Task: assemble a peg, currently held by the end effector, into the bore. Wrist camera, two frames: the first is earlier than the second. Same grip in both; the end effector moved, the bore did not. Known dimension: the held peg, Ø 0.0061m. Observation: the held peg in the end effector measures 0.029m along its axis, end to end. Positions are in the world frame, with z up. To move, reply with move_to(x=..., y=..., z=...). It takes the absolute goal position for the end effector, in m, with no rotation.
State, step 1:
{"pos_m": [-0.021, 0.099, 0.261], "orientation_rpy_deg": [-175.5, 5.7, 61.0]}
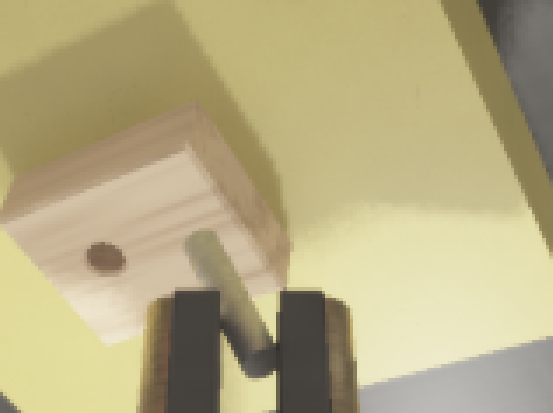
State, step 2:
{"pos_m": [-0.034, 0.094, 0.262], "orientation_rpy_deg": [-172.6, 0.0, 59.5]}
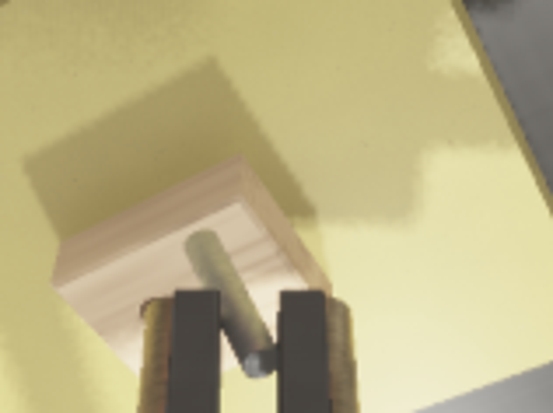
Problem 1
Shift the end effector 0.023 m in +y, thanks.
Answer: move_to(x=-0.034, y=0.117, z=0.262)
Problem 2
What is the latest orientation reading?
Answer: [-172.6, 0.0, 59.5]
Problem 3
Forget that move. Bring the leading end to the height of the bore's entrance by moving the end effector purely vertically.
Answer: move_to(x=-0.034, y=0.094, z=0.252)
